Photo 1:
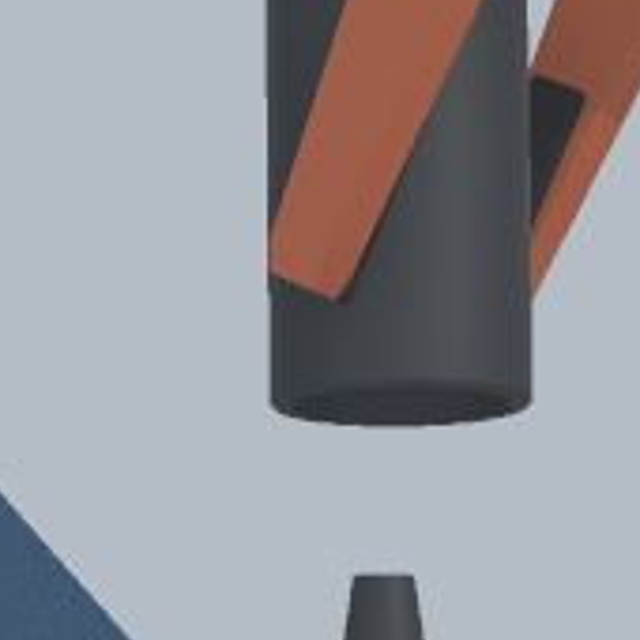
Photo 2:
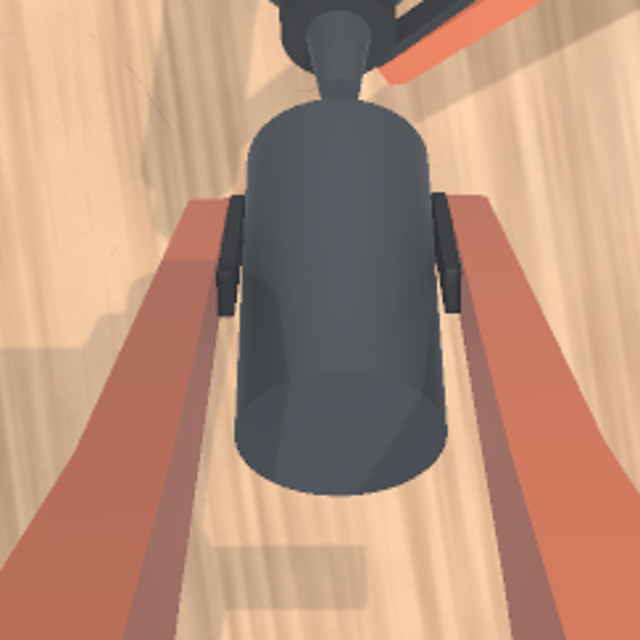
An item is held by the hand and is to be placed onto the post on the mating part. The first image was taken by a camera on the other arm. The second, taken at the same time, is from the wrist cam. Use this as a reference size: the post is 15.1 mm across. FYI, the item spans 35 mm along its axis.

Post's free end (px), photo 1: (383, 576)
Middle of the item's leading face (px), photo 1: (401, 406)
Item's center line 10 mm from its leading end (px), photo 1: (399, 270)
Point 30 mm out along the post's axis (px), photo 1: (381, 167)
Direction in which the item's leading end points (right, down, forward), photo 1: [0.01, 1.00, -0.04]
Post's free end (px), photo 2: (339, 93)
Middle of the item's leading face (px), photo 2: (337, 162)
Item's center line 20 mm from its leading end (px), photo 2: (339, 309)
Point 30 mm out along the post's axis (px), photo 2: (343, 298)
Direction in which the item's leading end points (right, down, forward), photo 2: [-0.03, -0.70, 0.71]
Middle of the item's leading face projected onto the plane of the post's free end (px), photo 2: (336, 84)
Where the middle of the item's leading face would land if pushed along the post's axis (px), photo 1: (402, 575)
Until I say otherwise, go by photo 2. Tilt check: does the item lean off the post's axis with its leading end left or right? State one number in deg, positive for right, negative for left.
0
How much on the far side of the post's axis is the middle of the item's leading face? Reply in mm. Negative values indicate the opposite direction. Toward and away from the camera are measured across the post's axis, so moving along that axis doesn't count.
-1.4
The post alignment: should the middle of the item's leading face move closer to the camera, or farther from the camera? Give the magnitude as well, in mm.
1.4 mm farther
